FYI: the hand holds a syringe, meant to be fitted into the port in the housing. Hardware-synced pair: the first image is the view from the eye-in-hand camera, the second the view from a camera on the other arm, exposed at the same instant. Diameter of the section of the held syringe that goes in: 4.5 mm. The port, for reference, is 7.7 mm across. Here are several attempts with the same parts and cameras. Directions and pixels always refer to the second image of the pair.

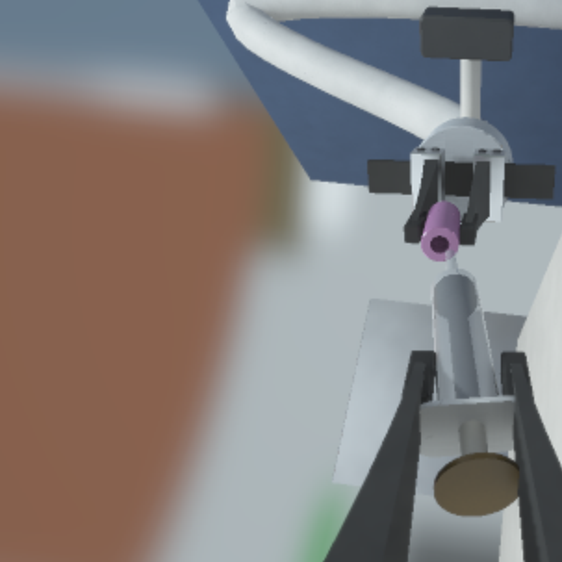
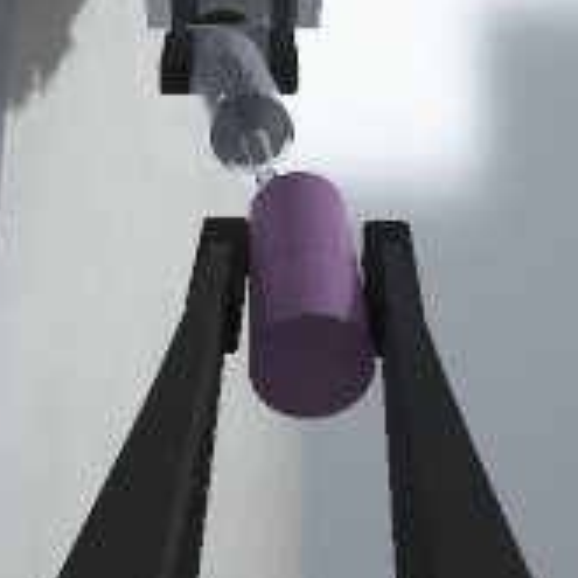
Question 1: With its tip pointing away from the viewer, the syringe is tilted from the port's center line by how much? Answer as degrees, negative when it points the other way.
-7

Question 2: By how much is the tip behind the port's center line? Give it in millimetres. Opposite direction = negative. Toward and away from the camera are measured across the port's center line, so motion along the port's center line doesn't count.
-1

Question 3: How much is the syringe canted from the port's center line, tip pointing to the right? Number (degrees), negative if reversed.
7

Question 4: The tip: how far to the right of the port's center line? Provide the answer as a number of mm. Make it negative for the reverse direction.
-5

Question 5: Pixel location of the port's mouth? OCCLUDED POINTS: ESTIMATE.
[298, 214]

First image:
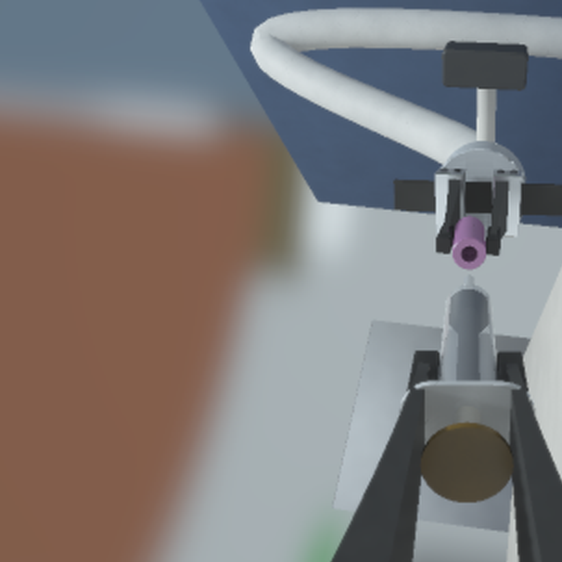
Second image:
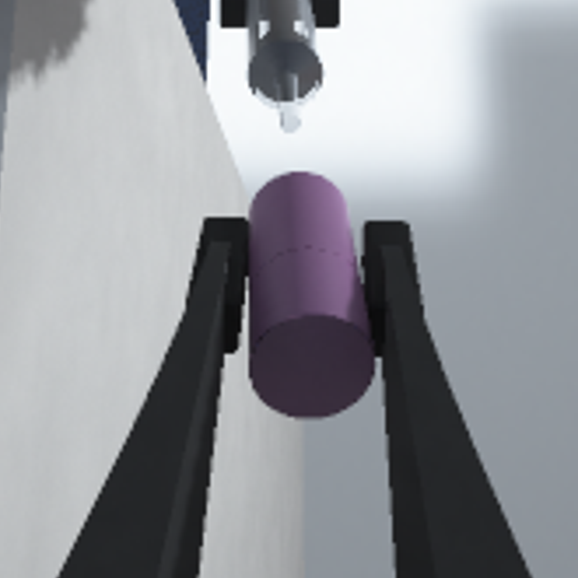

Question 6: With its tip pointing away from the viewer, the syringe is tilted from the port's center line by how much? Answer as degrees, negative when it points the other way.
0

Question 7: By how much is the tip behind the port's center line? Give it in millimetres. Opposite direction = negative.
-1

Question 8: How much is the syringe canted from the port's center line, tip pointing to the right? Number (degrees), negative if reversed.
0

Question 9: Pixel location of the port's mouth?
[298, 214]

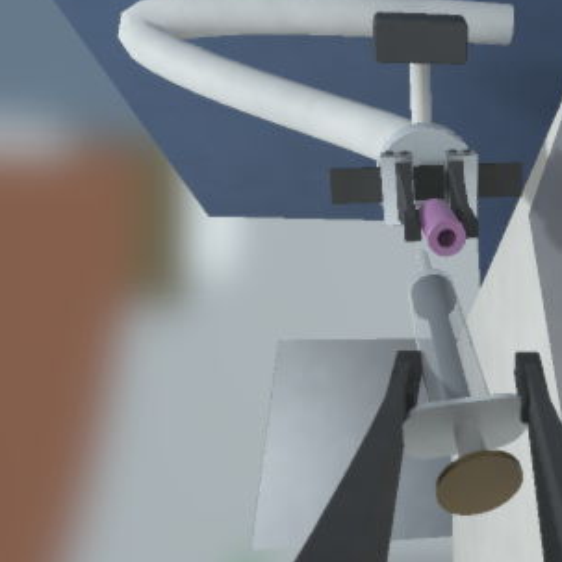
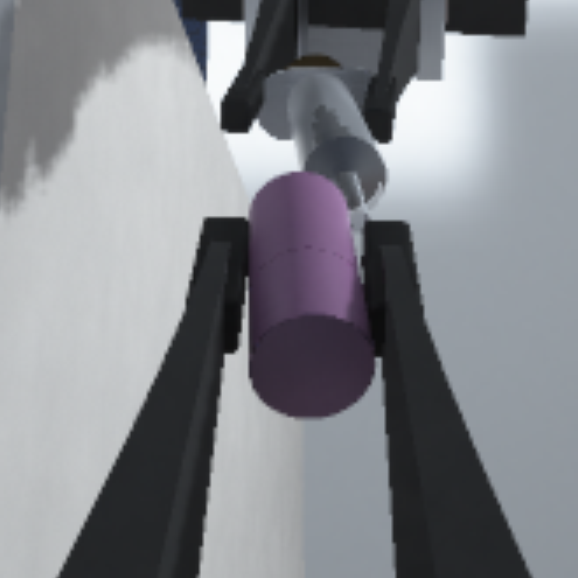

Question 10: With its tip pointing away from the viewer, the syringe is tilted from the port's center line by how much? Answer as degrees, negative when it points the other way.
-11

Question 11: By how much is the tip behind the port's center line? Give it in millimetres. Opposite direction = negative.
6

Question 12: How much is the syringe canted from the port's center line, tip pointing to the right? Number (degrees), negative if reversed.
2

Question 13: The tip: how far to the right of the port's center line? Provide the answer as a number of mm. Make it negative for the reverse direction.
9

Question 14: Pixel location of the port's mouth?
[298, 214]

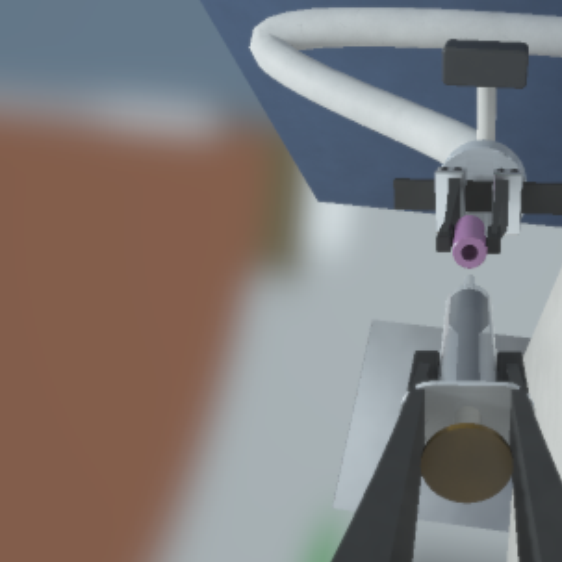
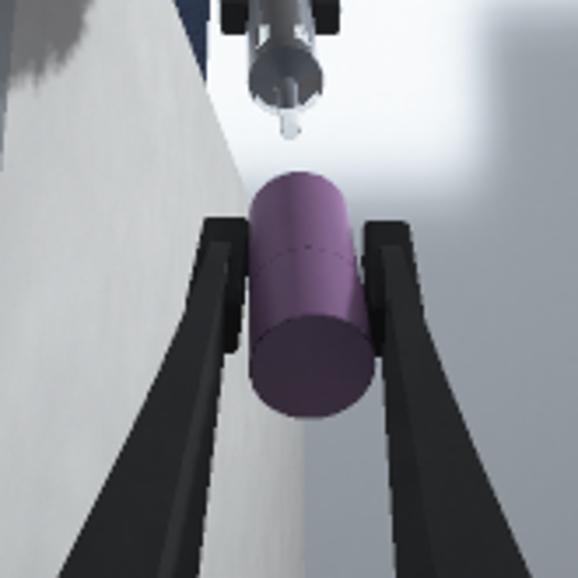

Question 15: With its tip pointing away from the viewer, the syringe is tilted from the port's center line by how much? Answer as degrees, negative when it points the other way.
0

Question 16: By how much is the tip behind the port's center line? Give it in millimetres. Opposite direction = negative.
0

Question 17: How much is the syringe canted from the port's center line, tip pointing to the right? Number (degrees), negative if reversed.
0

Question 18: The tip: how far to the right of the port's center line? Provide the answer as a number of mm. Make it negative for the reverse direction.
0

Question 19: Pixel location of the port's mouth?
[298, 214]

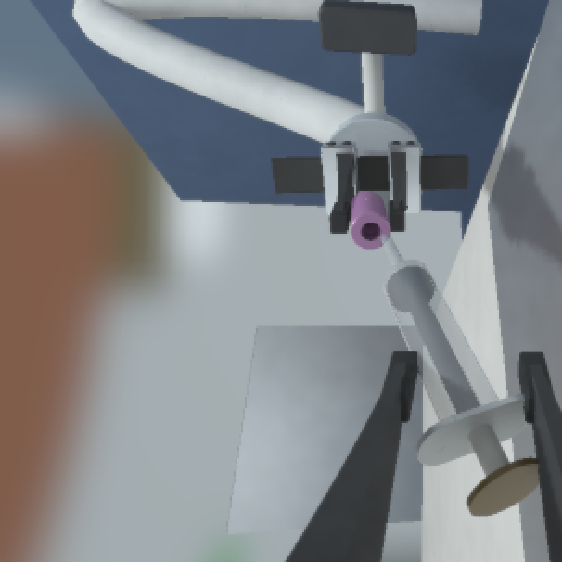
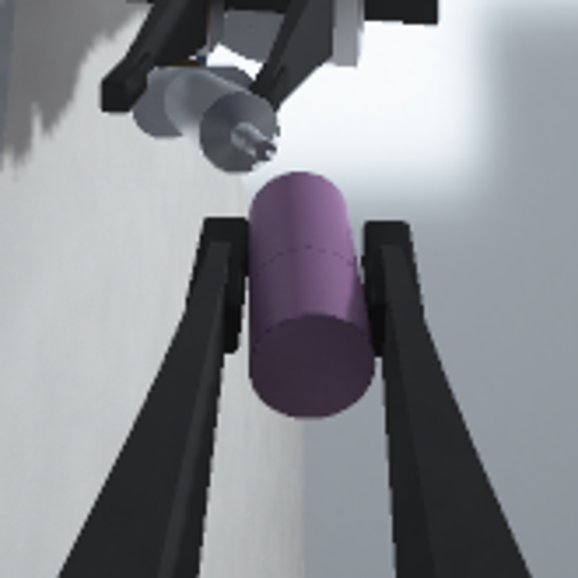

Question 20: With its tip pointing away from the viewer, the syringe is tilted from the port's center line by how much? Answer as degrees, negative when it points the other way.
-17

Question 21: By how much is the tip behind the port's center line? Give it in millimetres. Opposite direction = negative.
-3

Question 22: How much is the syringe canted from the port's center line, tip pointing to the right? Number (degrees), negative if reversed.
13

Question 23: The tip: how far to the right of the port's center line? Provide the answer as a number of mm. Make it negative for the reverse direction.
-5

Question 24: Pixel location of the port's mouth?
[298, 214]
